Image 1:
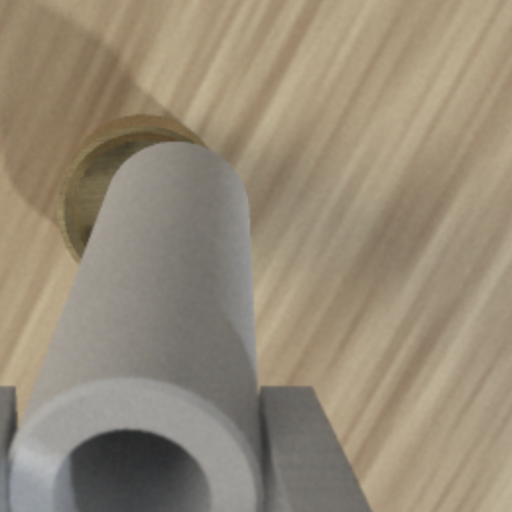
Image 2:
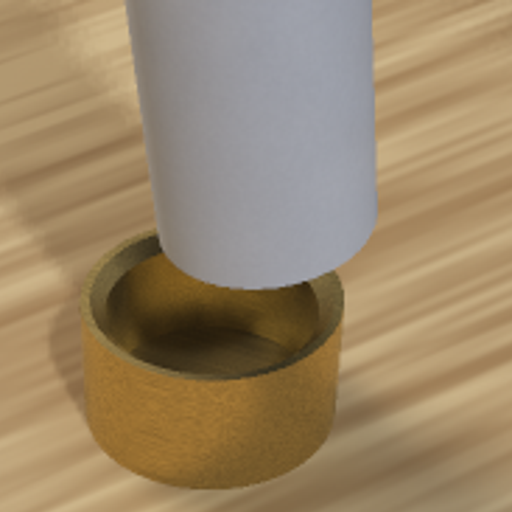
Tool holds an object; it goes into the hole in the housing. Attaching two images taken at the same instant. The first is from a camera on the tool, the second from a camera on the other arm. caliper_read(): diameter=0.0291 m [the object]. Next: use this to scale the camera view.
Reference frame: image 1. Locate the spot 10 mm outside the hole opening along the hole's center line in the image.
(143, 221)
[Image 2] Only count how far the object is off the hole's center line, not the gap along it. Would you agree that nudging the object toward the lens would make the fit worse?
Yes
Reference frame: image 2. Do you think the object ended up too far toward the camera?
Yes
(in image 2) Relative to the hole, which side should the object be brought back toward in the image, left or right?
Left
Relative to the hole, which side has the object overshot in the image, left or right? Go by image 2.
Right
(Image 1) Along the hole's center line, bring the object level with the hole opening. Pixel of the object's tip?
(174, 199)
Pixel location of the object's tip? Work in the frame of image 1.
(176, 212)
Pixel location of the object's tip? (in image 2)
(266, 218)
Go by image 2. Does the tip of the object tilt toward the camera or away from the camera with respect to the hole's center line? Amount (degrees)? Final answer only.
Away, 2°
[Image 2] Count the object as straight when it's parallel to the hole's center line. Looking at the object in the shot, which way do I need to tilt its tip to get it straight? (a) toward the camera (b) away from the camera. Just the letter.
a
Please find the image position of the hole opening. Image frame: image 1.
(143, 211)
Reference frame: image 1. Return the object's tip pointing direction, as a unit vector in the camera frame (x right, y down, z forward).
[0.08, -0.35, 0.93]
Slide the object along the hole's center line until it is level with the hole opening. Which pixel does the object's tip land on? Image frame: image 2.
(263, 301)
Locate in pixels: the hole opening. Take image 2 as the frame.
(211, 297)
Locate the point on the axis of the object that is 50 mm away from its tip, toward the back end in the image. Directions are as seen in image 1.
(162, 304)
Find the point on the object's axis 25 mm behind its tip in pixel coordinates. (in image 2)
(251, 43)
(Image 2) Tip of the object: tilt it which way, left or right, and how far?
6° to the left
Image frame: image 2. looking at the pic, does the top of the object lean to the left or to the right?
left
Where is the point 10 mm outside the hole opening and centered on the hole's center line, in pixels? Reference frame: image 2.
(213, 234)
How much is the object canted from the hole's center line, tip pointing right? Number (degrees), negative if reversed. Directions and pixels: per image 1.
+4
